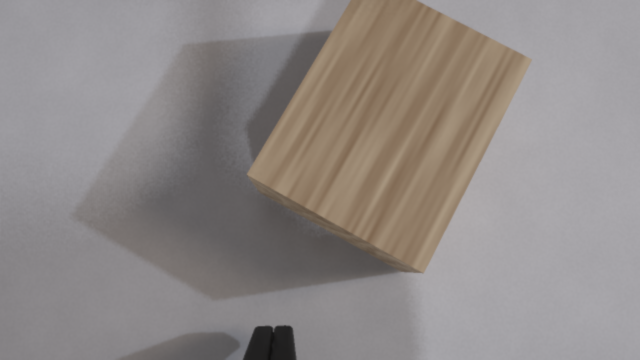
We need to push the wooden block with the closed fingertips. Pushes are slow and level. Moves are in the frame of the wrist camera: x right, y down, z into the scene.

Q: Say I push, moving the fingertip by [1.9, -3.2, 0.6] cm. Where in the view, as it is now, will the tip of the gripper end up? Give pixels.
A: [347, 203]

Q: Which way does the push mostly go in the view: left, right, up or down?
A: up

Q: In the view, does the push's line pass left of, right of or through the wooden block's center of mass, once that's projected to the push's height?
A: Through it

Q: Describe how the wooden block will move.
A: It slides along with almost no turn.
